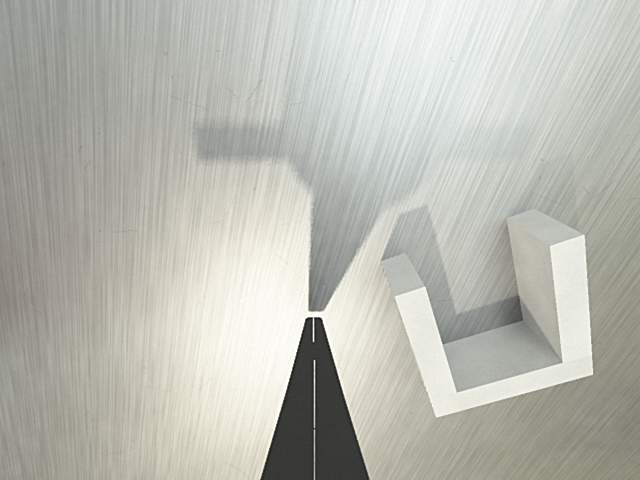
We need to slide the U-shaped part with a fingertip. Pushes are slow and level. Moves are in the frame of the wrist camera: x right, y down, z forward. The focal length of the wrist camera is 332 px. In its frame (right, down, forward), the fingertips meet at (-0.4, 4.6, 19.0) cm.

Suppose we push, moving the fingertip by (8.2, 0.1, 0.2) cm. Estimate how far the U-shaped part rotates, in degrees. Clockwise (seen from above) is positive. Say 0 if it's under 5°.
0
